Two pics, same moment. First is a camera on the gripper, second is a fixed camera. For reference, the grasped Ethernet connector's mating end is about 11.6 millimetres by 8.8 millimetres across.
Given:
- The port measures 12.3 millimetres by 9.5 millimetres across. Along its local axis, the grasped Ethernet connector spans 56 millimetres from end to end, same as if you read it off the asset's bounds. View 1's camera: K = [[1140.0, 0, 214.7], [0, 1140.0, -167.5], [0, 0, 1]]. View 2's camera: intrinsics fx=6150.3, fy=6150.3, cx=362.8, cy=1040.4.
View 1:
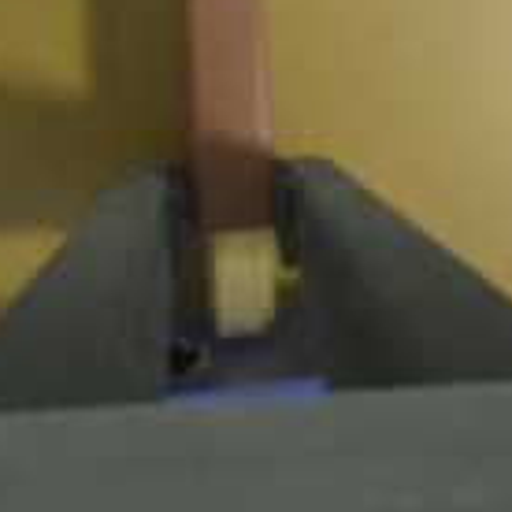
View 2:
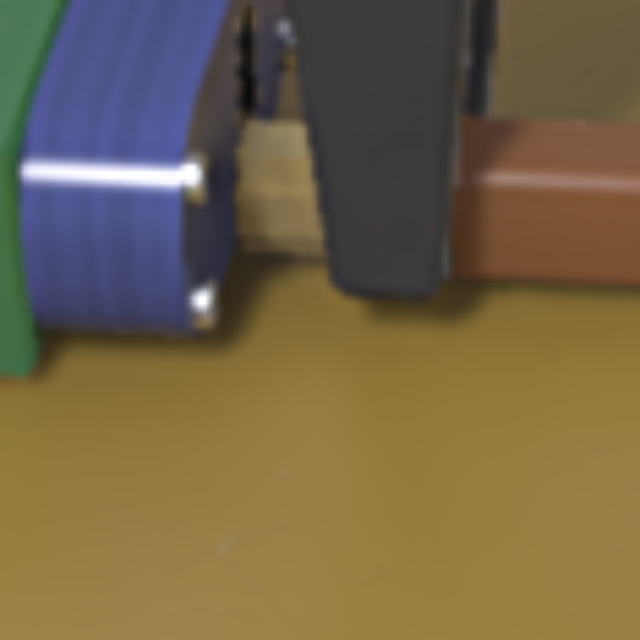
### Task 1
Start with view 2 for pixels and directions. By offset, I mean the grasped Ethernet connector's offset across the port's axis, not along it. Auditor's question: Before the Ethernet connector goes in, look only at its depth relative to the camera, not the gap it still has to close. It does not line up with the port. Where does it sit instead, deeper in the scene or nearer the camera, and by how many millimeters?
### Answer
Nearer the camera, 6.3 mm

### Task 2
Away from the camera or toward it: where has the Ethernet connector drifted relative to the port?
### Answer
Toward it

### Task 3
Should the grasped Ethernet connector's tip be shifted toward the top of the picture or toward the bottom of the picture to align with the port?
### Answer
up

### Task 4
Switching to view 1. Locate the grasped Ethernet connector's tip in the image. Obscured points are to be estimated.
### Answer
(235, 321)

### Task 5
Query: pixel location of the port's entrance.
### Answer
(160, 360)

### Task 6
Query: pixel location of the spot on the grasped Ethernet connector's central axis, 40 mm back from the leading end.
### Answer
(221, 51)

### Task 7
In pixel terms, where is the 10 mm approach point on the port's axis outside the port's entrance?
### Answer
(156, 288)

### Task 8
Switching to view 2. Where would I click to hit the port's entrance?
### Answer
(247, 63)

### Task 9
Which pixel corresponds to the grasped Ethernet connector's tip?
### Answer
(244, 185)

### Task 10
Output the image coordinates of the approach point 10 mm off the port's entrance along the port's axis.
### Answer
(341, 68)

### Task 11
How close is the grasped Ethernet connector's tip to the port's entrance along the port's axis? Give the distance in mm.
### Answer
1.5 mm

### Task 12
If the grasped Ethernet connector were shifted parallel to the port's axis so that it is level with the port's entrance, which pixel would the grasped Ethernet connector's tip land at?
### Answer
(230, 185)

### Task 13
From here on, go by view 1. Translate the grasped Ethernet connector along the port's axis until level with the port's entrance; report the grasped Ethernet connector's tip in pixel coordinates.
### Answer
(236, 331)

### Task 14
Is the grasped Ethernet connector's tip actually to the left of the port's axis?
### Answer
no

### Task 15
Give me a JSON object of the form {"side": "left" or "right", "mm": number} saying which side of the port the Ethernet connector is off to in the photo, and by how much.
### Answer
{"side": "right", "mm": 11.2}
